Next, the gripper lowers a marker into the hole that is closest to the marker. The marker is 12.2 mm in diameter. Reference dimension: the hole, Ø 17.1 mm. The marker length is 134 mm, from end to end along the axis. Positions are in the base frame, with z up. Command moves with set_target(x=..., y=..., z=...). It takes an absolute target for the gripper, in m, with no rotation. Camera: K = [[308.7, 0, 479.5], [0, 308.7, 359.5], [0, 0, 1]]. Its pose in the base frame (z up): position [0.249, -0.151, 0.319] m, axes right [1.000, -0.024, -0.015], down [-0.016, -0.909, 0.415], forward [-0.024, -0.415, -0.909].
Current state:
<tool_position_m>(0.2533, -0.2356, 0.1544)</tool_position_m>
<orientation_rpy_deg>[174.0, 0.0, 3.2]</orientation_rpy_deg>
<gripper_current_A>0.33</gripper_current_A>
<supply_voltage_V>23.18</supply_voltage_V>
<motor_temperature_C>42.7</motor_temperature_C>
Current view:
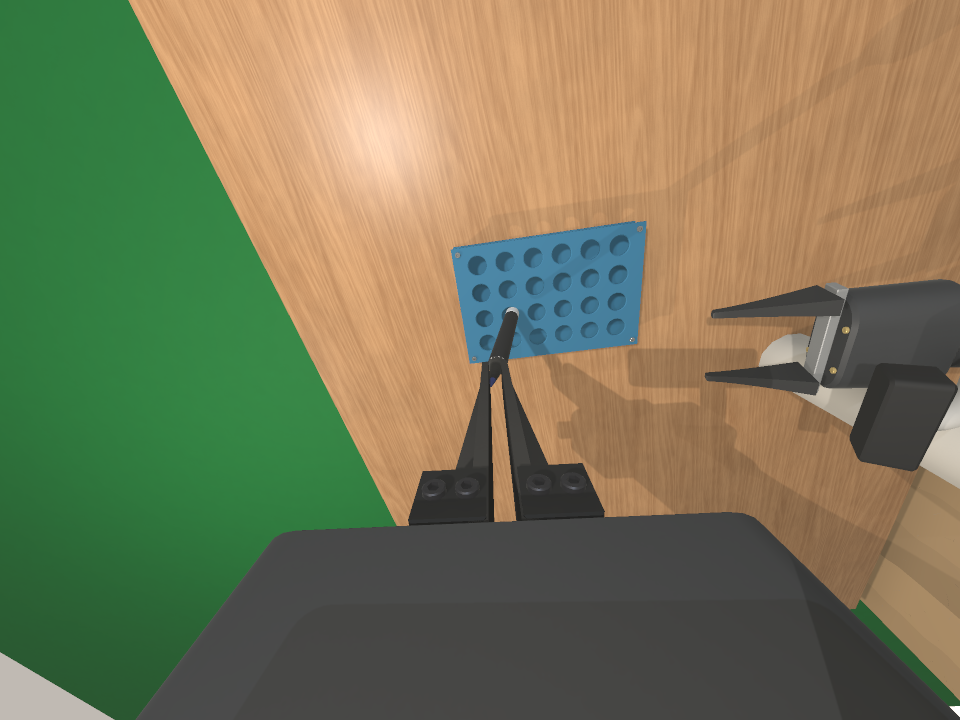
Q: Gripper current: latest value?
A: 0.33 A

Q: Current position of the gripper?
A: (0.2533, -0.2356, 0.1544)

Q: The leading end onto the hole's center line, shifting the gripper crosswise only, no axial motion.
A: set_target(x=0.2527, y=-0.2423, z=0.1544)
